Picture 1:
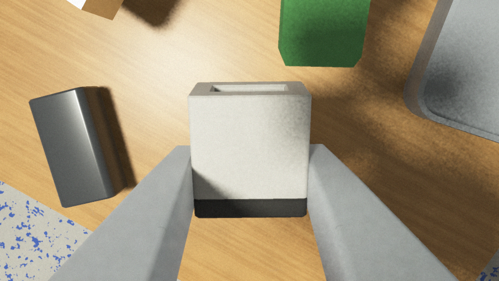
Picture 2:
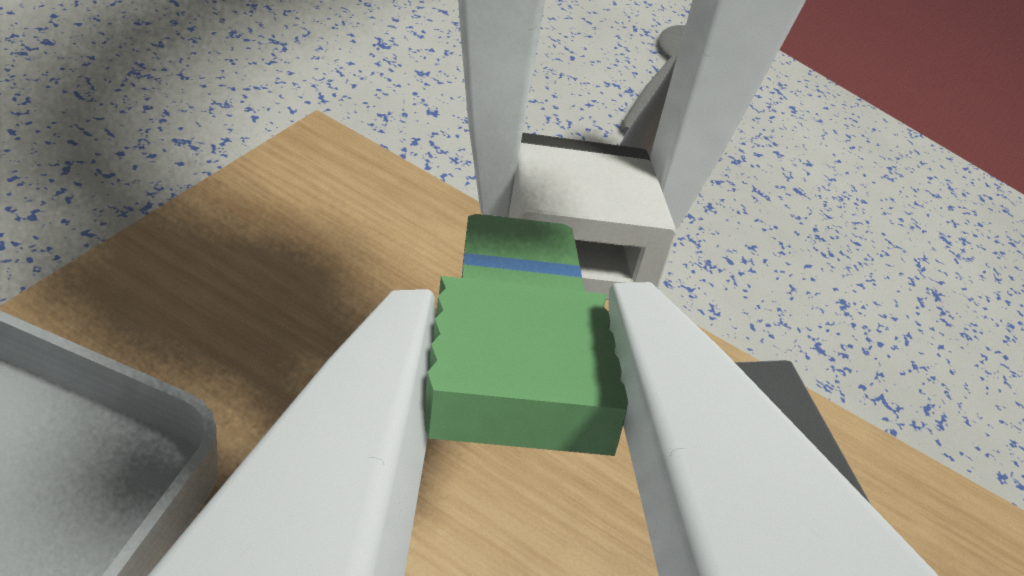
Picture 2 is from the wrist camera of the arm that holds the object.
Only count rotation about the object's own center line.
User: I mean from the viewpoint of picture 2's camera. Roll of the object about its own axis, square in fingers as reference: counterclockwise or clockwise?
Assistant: Clockwise
